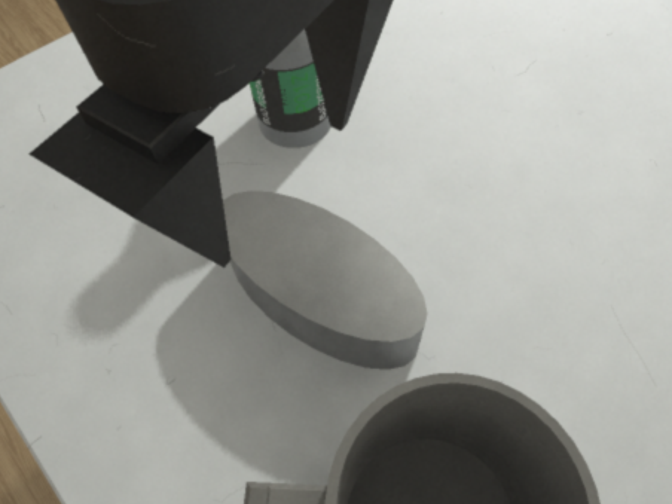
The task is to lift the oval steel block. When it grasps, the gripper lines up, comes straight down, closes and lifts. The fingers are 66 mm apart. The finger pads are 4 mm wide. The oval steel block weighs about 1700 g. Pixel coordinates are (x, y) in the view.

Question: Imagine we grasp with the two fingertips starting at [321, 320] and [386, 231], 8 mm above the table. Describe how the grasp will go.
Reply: A finger hits the oval steel block on the way in.
